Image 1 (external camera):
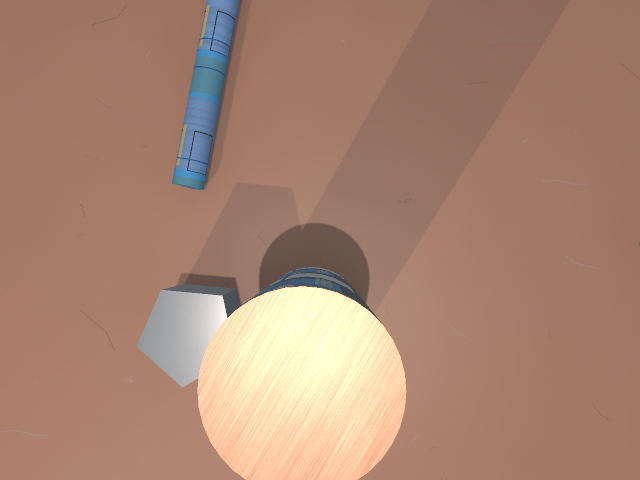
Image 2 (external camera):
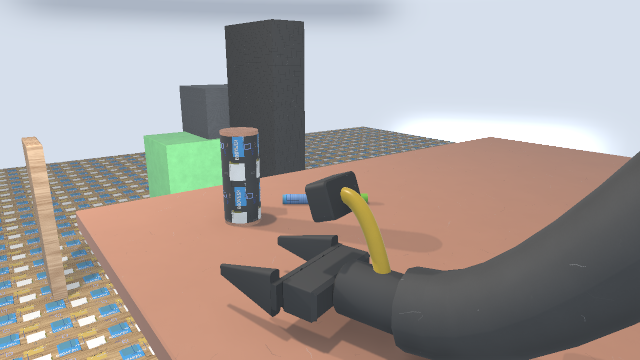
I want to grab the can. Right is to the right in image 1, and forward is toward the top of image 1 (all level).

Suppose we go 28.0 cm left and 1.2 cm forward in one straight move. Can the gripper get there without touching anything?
No
